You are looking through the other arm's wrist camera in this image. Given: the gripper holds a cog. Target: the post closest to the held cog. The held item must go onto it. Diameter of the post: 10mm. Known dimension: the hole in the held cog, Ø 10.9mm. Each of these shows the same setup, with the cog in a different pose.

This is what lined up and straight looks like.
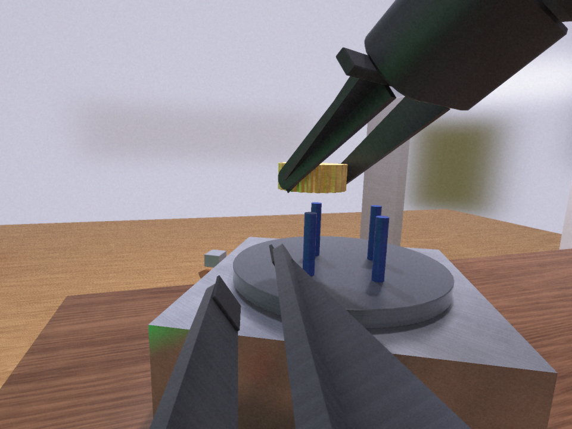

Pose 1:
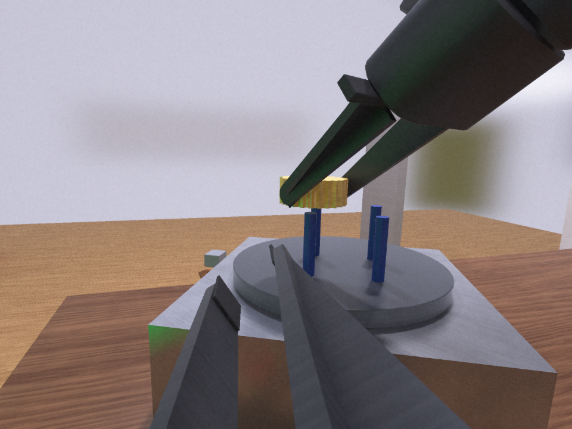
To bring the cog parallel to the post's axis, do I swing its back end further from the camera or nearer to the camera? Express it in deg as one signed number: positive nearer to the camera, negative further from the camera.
0.0
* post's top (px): [310, 213]
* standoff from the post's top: 7.9 mm
